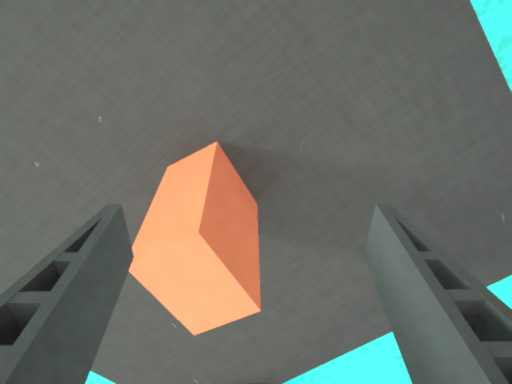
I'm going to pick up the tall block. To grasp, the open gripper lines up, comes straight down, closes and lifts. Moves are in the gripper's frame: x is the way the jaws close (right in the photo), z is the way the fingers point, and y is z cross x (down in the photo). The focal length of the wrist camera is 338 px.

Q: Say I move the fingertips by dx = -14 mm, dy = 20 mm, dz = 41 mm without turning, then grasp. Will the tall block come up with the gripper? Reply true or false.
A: false

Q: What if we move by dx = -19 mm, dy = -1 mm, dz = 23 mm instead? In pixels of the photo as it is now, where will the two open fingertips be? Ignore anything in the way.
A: (90, 185) and (291, 185)

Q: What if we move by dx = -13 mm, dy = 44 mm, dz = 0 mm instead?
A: (112, 336) and (305, 334)
